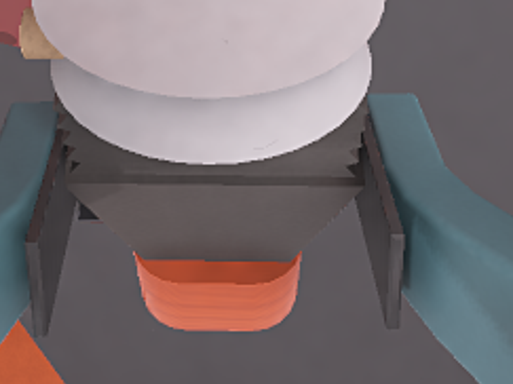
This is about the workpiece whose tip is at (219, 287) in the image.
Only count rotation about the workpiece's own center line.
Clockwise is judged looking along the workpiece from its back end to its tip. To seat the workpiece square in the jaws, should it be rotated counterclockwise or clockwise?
counterclockwise

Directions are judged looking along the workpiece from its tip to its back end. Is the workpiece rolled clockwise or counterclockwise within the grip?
counterclockwise

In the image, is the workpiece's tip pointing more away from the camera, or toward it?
away
